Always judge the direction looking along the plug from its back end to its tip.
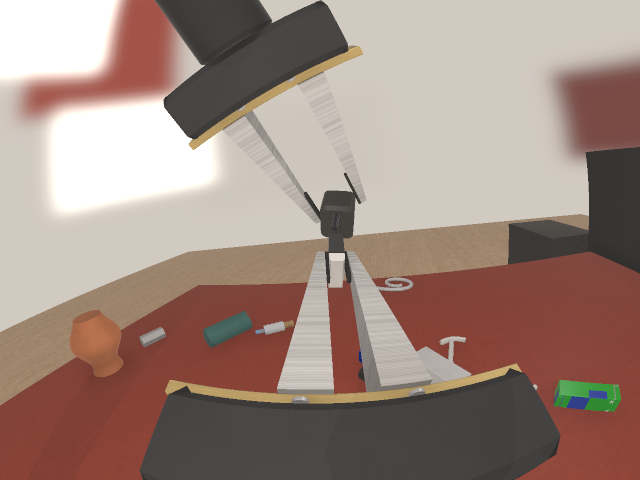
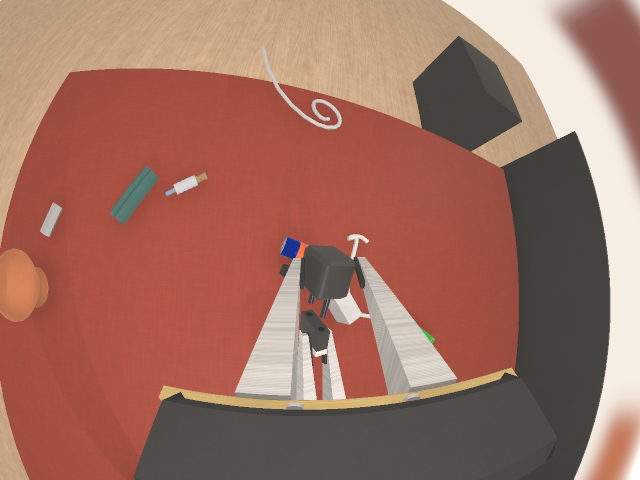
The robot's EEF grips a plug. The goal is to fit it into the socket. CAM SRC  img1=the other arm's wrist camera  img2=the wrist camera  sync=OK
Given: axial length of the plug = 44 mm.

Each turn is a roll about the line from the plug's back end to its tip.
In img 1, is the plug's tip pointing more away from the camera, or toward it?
Toward

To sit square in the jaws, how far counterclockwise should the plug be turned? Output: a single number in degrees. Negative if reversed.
-26

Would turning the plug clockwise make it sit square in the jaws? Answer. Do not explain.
Yes
